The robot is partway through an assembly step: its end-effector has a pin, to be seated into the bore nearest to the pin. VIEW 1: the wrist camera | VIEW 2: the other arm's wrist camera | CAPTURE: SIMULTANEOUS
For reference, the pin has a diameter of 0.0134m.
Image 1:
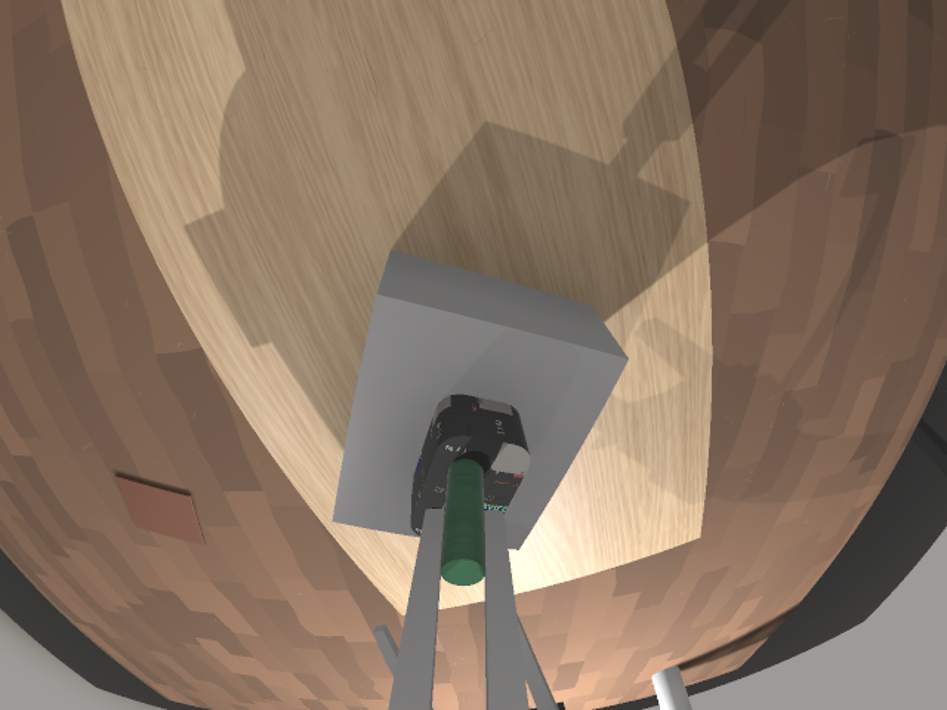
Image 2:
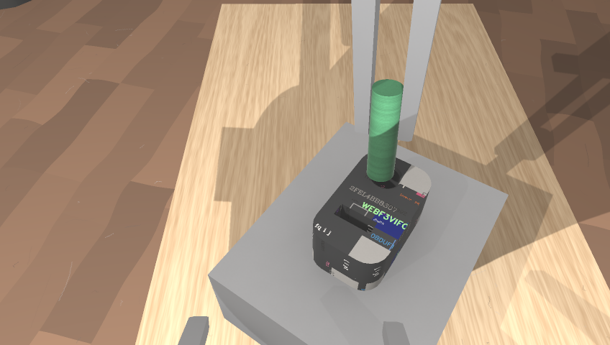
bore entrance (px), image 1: [473, 466]
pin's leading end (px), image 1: [465, 472]
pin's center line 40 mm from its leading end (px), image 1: [463, 551]
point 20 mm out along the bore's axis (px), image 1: [477, 504]
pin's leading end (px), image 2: [380, 172]
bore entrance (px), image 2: [386, 176]
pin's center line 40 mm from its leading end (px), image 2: [386, 105]
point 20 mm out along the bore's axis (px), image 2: [392, 148]
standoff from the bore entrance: 2.7 mm
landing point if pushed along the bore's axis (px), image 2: [379, 175]
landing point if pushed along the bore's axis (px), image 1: [465, 468]
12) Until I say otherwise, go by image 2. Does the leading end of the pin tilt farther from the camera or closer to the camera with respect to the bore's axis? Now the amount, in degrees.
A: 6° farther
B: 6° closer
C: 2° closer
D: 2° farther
B
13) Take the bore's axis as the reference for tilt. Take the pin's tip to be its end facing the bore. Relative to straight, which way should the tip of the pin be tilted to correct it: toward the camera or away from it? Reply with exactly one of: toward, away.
away
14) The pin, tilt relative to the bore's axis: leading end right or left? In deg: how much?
right, 4°
